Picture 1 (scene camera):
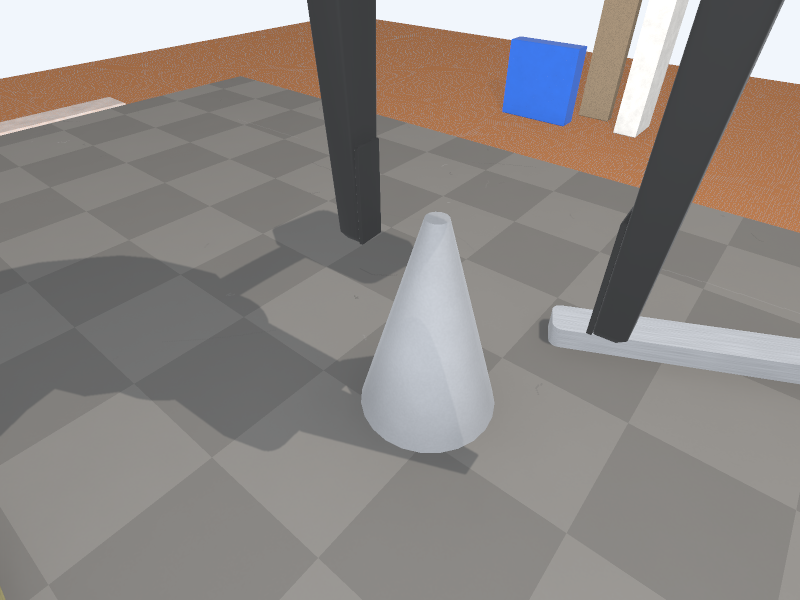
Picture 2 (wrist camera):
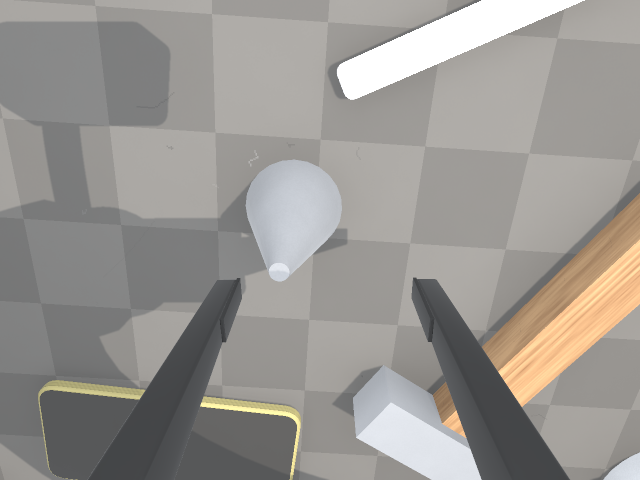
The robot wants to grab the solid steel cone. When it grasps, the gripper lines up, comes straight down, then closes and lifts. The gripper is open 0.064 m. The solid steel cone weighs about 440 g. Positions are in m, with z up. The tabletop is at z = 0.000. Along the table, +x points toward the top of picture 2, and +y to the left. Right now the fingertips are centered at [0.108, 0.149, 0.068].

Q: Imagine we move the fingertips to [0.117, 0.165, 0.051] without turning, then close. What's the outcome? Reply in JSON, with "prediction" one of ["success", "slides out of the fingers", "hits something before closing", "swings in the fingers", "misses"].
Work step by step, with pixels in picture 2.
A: Open fingertips: [206, 249] and [364, 249]
Their height above the table: 0.051 m
Way in: clear.
The fingers overlap it by 0.024 m from their tips.
Width at the pads: 0.020 m
Once gripped, the pads press on it about 15° from head-on.
Weight: about 440 g
Center of mass: [290, 221], 0.002 m horizontally from the middle of where it's gripped
The pads can hold that.
Answer: {"prediction": "success"}
